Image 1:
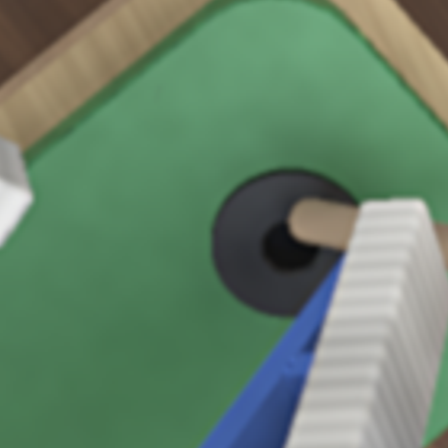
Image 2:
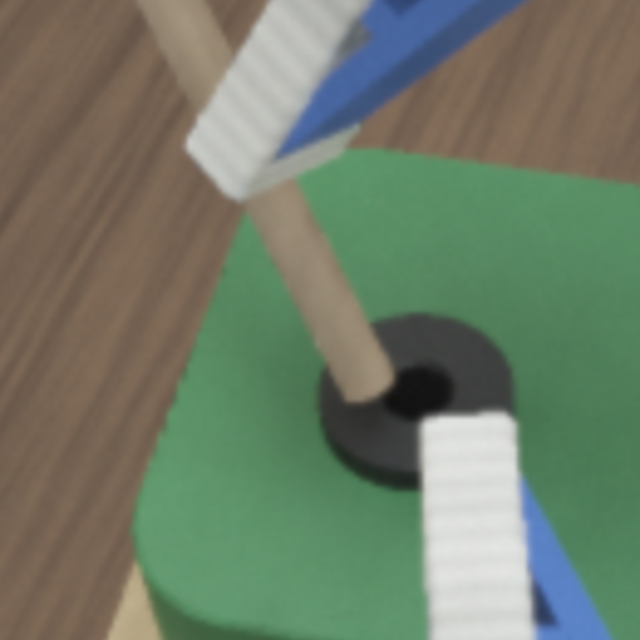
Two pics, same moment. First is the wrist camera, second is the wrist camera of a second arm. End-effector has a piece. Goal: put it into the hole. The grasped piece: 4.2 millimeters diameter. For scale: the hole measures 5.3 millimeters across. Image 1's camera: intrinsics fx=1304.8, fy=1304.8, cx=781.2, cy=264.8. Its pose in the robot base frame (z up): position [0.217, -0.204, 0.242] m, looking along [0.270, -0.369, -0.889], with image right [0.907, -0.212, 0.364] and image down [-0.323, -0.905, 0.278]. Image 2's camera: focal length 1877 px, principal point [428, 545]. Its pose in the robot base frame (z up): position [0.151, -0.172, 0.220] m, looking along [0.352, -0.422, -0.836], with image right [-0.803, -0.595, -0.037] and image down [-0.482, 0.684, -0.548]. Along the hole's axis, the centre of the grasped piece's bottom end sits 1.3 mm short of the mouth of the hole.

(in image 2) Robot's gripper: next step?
Tilt the piece's back end 20 degrees right and 26 degrees towards the camera, pivoting on its tip. Move the piece 3 mm right. Then slide it straight in.

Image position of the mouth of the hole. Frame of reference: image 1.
[292, 247]

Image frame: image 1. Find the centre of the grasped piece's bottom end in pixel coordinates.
[308, 220]

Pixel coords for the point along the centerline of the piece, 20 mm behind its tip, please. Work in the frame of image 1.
[439, 246]

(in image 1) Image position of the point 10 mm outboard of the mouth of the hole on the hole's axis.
[295, 275]

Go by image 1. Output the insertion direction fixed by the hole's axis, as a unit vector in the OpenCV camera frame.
[-0.36, -0.28, 0.89]

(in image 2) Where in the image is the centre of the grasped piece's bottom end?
[369, 386]

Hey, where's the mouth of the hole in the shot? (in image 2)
[415, 389]

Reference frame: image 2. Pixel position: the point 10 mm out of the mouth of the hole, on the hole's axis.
[409, 303]

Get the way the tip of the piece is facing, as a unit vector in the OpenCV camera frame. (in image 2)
[0.41, 0.78, 0.48]

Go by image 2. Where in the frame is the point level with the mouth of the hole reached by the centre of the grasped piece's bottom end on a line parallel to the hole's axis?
[370, 396]

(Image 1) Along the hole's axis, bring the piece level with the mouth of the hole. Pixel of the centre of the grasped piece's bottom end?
[308, 217]

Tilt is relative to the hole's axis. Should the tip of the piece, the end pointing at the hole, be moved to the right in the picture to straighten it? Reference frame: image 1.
Yes

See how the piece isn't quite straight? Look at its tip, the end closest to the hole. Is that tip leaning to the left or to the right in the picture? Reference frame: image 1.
Left
